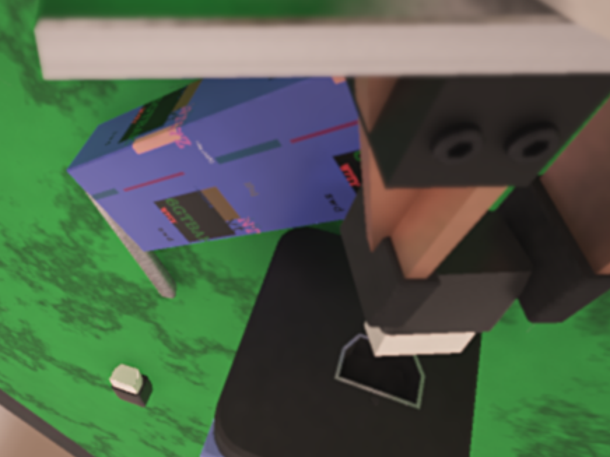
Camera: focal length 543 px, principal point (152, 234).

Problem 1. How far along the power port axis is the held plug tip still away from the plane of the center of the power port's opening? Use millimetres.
21.0 mm

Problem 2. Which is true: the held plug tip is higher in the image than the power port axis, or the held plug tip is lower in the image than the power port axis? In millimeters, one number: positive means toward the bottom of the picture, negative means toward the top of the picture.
0.0

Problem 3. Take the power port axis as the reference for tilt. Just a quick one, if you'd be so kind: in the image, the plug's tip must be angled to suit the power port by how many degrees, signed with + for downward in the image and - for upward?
-5°

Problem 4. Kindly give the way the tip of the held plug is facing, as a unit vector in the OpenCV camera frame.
[0.03, 0.67, 0.74]

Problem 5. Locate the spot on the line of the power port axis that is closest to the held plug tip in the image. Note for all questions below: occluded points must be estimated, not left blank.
(407, 328)

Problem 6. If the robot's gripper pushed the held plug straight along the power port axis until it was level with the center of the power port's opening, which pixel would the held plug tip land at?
(381, 367)

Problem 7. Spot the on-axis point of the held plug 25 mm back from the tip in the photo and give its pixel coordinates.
(449, 256)

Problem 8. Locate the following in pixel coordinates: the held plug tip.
(407, 329)

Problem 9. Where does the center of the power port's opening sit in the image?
(381, 367)

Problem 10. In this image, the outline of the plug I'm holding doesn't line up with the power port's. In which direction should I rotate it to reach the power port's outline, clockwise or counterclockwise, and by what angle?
Clockwise, 26°.

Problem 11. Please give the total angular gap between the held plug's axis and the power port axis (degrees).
6 deg
